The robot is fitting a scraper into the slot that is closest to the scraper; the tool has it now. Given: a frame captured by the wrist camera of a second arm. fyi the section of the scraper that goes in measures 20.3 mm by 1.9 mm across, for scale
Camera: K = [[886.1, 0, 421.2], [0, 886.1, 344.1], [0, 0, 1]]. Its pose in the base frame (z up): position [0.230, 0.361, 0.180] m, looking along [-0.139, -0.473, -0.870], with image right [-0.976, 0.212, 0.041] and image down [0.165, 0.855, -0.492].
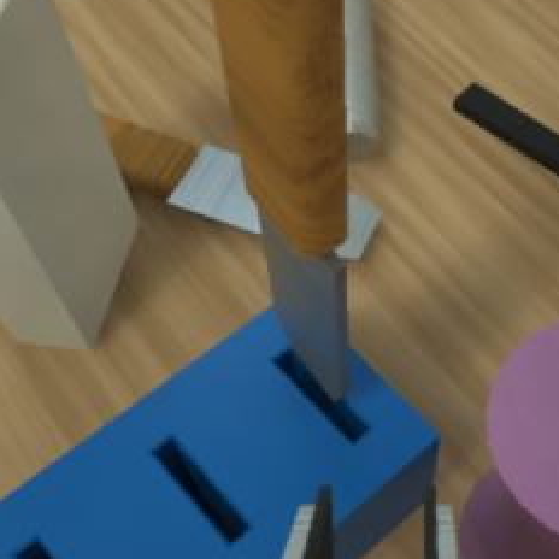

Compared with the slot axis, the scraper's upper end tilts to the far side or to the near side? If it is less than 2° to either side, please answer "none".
near side
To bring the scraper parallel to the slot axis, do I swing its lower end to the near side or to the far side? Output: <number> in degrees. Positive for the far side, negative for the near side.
-3
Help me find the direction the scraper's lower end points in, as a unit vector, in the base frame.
[0.01, -0.05, -1.00]
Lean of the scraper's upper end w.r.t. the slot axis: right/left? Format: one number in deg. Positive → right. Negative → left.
1
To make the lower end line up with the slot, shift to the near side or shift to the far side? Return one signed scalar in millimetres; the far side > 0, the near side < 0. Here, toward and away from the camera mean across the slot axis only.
-4.4
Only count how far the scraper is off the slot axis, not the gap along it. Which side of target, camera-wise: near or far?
Far.
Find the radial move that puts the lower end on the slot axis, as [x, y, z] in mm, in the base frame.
[-0.7, 4.5, 0.0]
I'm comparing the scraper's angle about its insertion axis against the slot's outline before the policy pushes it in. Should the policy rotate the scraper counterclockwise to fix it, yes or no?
Yes.
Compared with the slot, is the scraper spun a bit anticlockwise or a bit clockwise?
clockwise
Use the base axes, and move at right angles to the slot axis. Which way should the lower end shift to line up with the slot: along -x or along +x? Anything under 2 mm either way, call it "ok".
ok
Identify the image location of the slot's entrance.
(321, 393)
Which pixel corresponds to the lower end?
(313, 371)
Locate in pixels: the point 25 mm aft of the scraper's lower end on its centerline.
(306, 306)
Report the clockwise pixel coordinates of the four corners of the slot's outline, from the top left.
(273, 359), (291, 346), (370, 427), (353, 441)
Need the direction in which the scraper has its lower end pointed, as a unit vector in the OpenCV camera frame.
[-0.06, 0.45, 0.89]
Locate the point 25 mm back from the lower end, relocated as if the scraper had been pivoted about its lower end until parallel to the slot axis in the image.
(303, 300)
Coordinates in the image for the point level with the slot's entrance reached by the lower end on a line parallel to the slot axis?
(313, 372)
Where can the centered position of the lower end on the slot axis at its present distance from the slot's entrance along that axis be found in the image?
(321, 391)
